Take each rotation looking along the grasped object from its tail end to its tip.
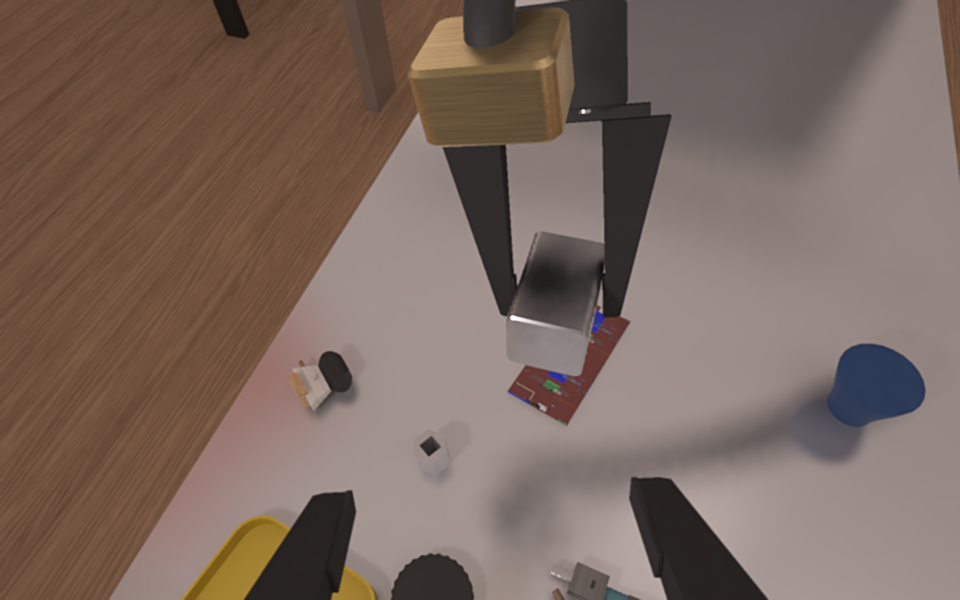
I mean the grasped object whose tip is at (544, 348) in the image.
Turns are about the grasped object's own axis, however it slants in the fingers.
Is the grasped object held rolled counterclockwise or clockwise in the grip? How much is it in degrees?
counterclockwise, 9.9°
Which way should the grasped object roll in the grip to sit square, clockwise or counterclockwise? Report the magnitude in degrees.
clockwise, 9.9°
